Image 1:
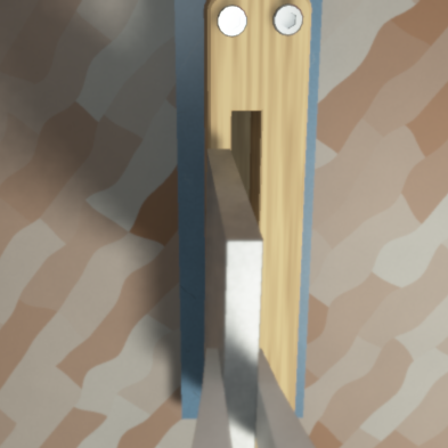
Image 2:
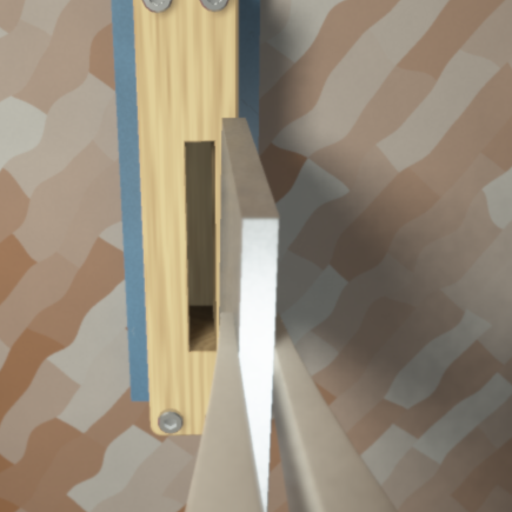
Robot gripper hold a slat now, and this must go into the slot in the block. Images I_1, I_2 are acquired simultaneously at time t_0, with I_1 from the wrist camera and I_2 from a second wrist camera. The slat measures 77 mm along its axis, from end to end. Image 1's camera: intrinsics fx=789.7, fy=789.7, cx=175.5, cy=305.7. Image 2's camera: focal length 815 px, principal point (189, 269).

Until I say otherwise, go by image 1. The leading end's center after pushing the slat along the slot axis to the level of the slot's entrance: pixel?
(215, 252)
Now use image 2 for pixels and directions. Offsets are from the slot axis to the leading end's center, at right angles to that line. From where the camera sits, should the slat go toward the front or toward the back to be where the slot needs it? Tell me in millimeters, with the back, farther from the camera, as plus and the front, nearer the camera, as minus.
+6.5 mm
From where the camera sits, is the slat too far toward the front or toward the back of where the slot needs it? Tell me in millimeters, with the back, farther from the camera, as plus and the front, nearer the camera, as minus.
-6.5 mm
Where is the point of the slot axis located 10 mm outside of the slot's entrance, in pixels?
(202, 266)
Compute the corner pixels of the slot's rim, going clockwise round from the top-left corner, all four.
(184, 142), (215, 141), (216, 351), (189, 352)
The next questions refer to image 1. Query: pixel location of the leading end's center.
(216, 257)
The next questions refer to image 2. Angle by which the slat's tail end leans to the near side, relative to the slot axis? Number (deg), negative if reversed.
0
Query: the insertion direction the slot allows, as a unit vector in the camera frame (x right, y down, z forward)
[-0.01, -0.36, 0.93]
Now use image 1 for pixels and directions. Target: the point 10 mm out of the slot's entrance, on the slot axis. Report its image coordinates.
(247, 235)
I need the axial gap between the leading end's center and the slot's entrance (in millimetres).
3.9 mm
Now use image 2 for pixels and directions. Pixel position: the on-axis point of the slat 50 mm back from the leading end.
(244, 313)
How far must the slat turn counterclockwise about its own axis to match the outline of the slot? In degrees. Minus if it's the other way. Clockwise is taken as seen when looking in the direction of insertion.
1
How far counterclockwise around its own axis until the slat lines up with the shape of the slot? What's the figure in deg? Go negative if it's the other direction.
1
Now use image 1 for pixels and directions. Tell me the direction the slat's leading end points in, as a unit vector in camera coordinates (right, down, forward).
[0.00, -0.36, 0.93]
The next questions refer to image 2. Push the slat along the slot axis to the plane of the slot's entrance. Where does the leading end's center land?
(230, 223)
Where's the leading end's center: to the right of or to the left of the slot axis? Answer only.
right
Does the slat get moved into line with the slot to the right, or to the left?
left
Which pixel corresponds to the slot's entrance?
(201, 252)
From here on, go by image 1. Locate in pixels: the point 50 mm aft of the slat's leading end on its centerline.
(229, 337)
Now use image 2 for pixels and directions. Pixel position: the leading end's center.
(231, 228)
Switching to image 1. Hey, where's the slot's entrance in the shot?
(244, 224)
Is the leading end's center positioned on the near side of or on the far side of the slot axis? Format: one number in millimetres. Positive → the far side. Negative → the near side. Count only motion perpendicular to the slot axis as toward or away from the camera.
5.7
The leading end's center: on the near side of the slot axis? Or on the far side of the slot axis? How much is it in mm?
far side, 5.7 mm
